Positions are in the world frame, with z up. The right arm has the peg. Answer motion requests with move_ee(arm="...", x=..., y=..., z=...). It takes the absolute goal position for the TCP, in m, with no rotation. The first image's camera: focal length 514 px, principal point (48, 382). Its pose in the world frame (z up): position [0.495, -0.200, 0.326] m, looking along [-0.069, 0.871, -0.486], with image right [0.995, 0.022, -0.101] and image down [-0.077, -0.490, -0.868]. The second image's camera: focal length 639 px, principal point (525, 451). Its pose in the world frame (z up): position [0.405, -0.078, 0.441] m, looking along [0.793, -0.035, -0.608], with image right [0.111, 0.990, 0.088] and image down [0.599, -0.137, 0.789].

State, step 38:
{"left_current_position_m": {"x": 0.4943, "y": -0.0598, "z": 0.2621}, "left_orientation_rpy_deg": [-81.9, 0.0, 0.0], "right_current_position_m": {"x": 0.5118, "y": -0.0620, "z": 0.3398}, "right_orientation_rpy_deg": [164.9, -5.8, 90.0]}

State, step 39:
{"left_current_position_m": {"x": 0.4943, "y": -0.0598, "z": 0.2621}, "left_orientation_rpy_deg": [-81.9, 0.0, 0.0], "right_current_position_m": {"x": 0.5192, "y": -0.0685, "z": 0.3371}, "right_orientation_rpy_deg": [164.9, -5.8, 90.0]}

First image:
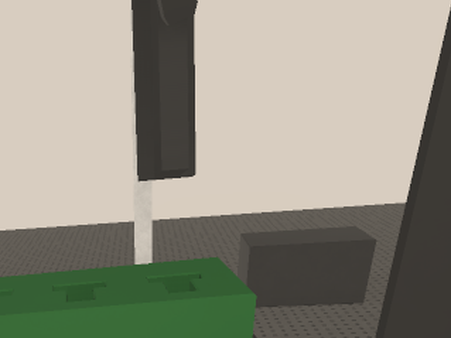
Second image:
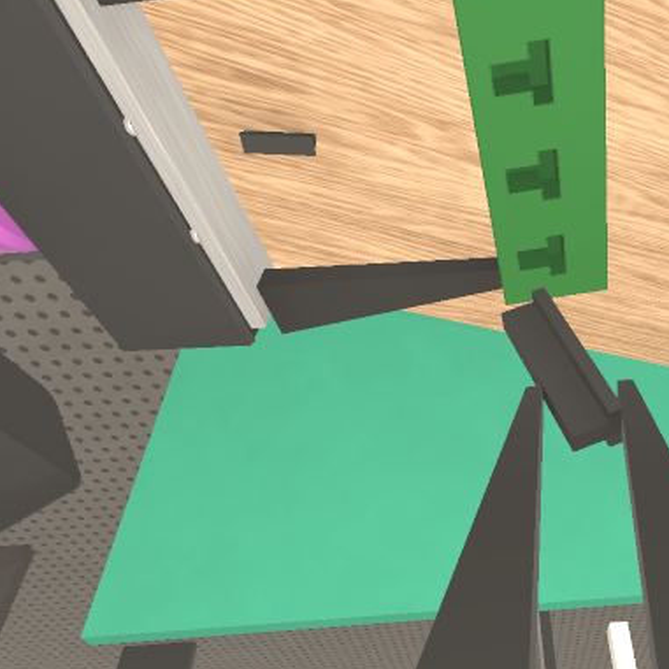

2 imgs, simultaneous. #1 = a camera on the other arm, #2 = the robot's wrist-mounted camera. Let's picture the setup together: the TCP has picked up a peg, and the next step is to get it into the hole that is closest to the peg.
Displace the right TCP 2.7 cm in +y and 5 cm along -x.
move_ee(arm="right", x=0.4692, y=-0.0415, z=0.3371)
